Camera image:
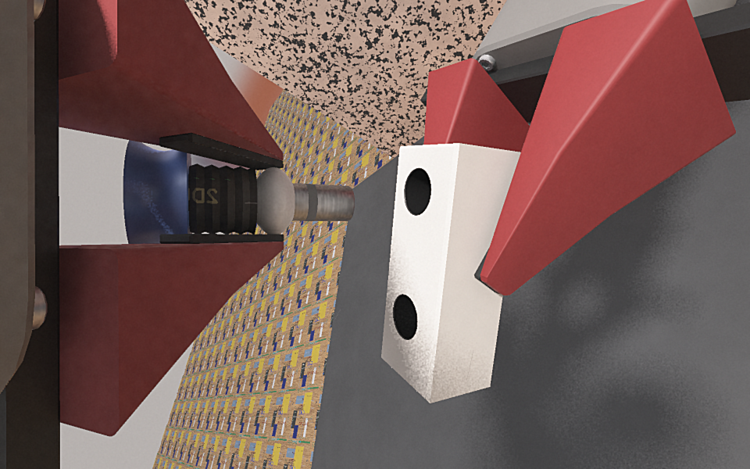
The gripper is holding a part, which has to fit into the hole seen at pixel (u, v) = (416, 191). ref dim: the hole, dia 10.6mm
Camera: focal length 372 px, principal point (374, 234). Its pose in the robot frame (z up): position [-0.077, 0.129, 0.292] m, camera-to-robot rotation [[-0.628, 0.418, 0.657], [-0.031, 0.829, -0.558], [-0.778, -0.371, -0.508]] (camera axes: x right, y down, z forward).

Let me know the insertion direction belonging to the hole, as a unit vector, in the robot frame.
[-0.24, -0.30, -0.92]
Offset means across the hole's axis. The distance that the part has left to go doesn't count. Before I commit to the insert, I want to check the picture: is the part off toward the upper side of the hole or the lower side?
It's off toward the lower side in the picture.
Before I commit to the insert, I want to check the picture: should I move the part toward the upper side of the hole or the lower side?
Move it toward the upper side in the picture.
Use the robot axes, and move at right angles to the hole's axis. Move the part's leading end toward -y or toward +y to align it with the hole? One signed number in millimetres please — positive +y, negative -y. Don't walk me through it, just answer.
+12.4
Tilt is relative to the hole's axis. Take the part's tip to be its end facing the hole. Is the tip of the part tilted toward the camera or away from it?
toward
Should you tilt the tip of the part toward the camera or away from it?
away
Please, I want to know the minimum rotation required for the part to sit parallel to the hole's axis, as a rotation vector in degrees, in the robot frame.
[-2, -4, 2]
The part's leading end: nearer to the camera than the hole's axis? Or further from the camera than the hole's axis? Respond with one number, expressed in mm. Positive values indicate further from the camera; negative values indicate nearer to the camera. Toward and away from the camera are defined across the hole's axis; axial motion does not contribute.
+27.5
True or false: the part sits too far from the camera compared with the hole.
True
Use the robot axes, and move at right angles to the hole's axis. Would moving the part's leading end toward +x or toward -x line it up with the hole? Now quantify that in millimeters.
-x, 24.7 mm
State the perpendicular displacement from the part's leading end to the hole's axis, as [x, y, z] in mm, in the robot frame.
[-24.7, 12.4, 2.3]
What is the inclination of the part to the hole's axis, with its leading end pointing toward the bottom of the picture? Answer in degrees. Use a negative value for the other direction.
-1
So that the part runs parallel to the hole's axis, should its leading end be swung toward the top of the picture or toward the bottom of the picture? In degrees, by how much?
Down, 1°
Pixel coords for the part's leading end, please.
(348, 203)
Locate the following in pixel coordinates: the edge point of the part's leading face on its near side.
(354, 204)
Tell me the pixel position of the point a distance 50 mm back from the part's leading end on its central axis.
(149, 198)
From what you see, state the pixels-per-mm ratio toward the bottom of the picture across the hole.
4.4
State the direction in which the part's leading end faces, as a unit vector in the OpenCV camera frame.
[0.92, -0.01, 0.40]
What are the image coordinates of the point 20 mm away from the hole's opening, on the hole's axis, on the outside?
(336, 186)
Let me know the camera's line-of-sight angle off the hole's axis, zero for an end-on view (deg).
55°
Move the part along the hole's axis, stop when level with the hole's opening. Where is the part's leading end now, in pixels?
(362, 204)
